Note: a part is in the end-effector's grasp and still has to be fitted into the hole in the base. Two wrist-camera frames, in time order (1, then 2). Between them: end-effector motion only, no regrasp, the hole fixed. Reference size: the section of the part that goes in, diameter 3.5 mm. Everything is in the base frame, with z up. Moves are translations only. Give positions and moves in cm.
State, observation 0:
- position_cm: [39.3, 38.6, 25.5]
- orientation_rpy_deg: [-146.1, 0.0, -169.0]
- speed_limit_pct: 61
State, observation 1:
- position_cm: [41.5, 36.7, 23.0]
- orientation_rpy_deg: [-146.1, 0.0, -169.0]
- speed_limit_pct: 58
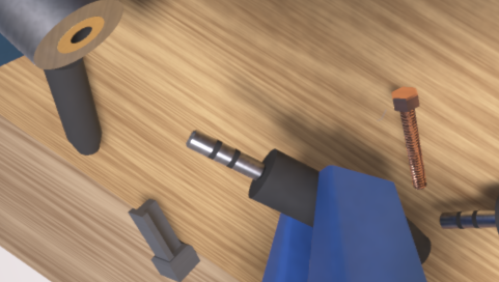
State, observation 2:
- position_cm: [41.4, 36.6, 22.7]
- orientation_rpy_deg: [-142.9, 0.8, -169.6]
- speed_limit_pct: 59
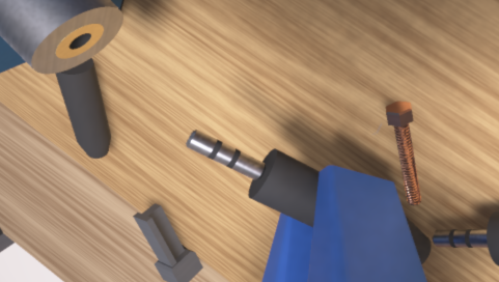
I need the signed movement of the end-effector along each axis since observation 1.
[-0.1, -0.1, -0.3]

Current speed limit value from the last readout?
59%
